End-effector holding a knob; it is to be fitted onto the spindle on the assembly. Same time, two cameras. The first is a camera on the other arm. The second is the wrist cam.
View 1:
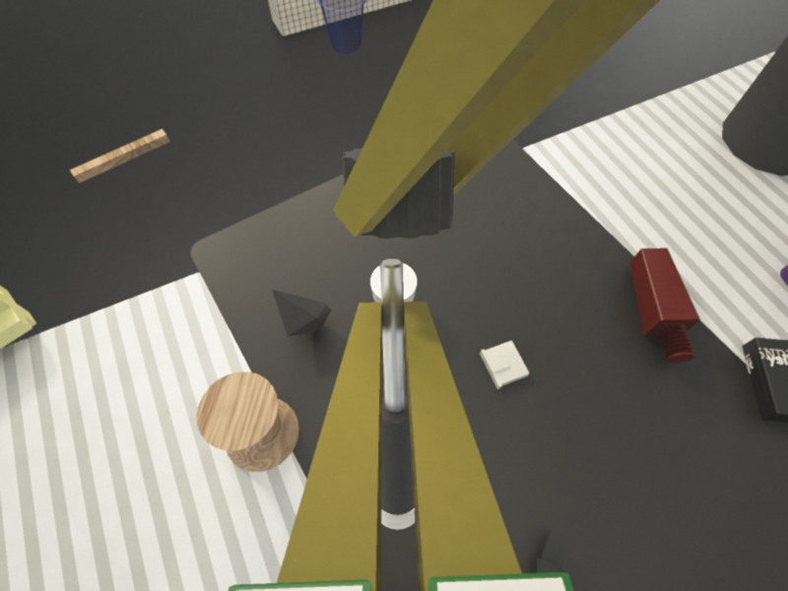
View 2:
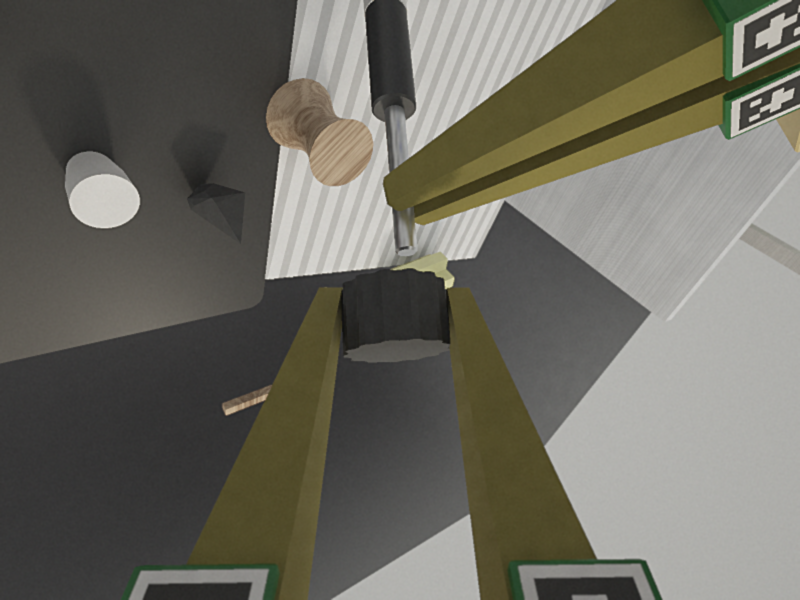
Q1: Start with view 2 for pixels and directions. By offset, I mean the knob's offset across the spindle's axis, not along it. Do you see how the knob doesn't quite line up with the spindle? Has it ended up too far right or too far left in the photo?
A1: It's ended up too far left.
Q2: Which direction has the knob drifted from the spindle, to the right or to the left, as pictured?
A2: It has drifted to the left.
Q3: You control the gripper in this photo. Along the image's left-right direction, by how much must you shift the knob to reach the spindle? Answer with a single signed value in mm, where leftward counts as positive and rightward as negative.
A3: -4.3 mm
